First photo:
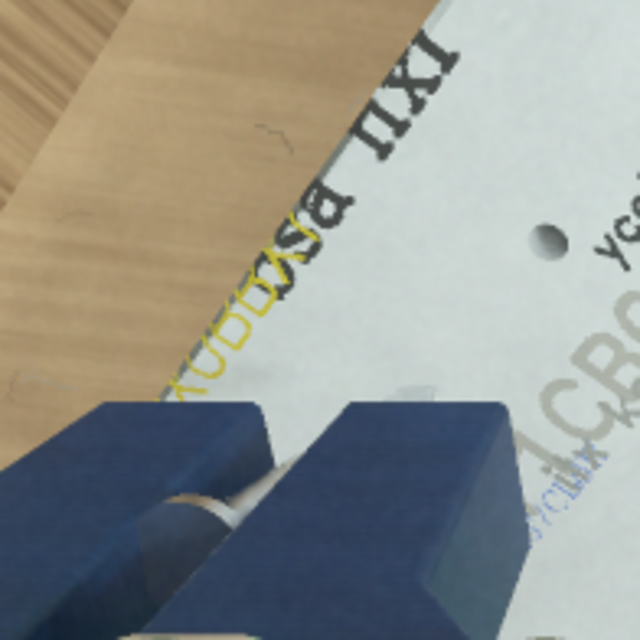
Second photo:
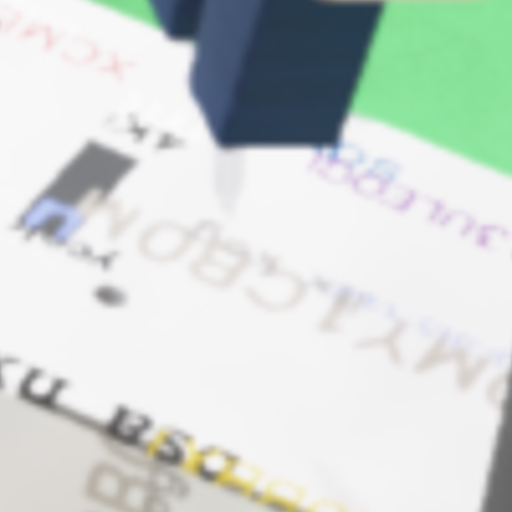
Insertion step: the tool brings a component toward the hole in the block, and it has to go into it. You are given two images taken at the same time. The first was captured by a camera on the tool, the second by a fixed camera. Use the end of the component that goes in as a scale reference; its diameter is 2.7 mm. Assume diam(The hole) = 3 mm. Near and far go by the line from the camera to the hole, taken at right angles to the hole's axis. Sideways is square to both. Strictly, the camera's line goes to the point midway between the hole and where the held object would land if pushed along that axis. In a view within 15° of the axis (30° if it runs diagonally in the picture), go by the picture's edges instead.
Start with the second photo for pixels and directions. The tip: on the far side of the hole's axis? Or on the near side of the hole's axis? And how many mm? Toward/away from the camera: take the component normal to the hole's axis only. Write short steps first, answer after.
The second photo: tip at (228, 220), hole at (111, 296)
The first photo: tip at (434, 387), hole at (548, 242)
Let g be the gap along the axis, d the offset away from the second photo's camera, and s the offset to the right in the second photo
s ≈ 7.6 mm
In the second photo it looks 8.0 mm out along the axis: 0.81 g + 0.59 d = 8.0
In the first photo it looks 0.3 mm across the axis (right is positive): 0.95 d + 0.31 s = 0.3
Solving: g = 11.5 mm, d = -2.2 mm
Answer: near side, 2.2 mm

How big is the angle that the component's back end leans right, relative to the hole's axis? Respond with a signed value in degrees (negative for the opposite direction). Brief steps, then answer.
Tip at (228, 220)
10 mm back along its center line: (229, 122)
If it were straight, that would be at (253, 119)
The difference has a component of 22.6 px left
At about 12.78 px/mm, that's 22.6 / 12.78 = 1.8 mm
Its back end leans asin(1.8 / 10) = 10° that way, so its tip points right
Answer: -10

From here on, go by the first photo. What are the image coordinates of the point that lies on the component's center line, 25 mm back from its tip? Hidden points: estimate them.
(229, 528)

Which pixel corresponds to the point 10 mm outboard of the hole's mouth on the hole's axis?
(501, 298)

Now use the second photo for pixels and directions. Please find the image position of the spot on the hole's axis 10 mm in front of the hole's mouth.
(135, 197)

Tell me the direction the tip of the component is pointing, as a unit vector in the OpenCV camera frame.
[0.08, 0.74, 0.67]

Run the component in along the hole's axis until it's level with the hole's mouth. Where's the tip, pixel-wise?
(199, 332)

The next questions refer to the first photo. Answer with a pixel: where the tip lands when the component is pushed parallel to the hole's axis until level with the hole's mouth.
(493, 316)

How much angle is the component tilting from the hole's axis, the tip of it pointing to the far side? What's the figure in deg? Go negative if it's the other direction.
8
